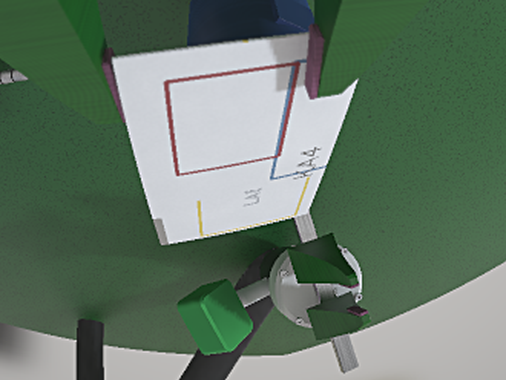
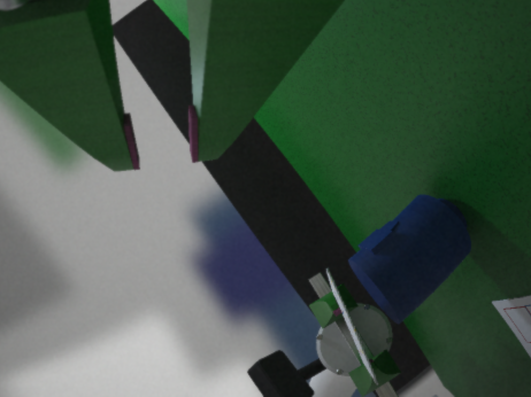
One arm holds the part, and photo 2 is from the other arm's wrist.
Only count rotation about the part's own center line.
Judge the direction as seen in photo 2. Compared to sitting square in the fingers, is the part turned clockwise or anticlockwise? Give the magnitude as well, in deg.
clockwise, 7°
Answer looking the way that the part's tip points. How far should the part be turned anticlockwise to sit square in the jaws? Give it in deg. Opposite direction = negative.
-7
